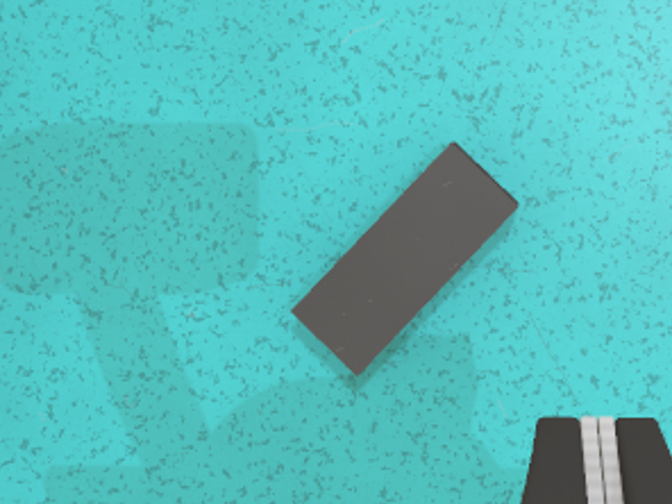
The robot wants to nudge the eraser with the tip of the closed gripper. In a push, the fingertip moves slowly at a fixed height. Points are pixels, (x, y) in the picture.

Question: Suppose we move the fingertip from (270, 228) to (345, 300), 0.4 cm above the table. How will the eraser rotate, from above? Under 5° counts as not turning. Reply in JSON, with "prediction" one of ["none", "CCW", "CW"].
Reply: {"prediction": "CCW"}
